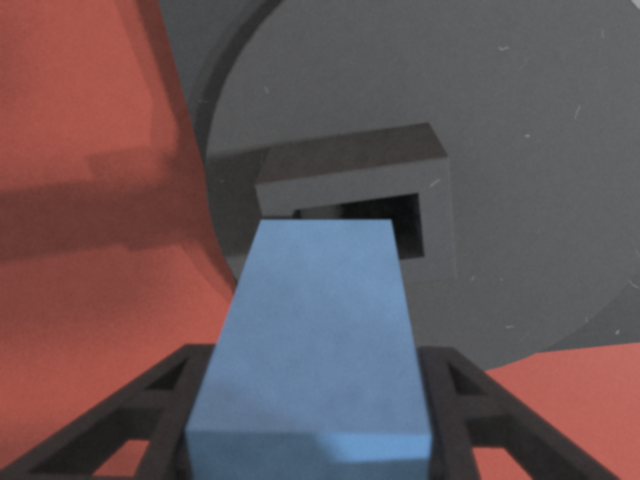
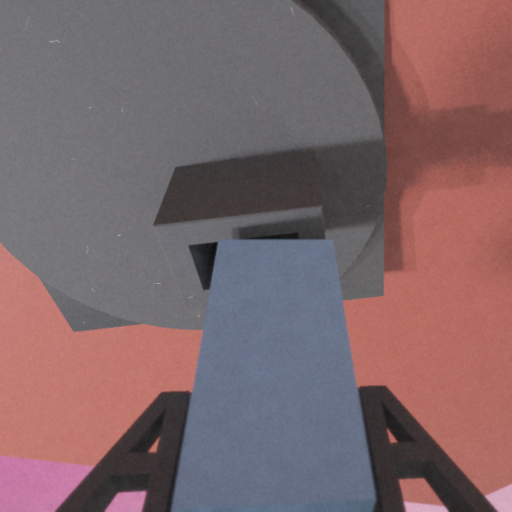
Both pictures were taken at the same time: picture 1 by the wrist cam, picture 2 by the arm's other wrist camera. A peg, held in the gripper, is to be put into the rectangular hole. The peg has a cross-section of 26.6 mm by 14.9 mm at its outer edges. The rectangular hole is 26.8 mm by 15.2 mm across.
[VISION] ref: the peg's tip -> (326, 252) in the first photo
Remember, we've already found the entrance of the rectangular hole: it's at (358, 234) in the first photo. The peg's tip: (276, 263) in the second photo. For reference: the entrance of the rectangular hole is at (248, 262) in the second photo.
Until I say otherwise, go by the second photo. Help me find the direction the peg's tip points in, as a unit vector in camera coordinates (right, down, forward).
[-0.07, -0.60, 0.80]
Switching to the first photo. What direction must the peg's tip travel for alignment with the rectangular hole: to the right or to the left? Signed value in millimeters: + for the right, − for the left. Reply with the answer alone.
7
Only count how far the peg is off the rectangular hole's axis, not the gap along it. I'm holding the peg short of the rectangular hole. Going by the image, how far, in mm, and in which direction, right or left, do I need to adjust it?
7 mm, right
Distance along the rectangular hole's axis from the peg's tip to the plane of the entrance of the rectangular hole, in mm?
4 mm
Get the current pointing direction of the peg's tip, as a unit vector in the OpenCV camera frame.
[0.04, -0.44, 0.90]
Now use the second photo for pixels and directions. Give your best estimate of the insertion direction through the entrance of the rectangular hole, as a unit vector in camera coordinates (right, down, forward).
[-0.07, -0.60, 0.80]
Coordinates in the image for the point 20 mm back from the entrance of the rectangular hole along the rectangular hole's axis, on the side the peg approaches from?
(244, 322)
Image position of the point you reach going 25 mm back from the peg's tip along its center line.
(276, 345)
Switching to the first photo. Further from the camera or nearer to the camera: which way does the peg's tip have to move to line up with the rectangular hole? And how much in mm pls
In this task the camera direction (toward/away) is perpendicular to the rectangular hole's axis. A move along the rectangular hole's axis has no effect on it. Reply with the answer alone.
nearer, 3 mm
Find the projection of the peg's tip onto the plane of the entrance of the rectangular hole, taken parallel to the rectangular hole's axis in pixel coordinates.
(326, 244)
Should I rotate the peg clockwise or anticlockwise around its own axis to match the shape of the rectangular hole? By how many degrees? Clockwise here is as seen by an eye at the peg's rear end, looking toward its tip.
anticlockwise, 8°
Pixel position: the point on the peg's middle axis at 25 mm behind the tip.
(320, 320)
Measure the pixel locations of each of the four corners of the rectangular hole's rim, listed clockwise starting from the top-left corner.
(290, 210), (418, 192), (424, 257), (303, 272)
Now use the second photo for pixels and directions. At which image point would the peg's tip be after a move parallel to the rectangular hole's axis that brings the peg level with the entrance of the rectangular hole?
(276, 254)
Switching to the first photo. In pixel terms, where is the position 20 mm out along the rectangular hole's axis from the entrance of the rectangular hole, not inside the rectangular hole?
(361, 281)
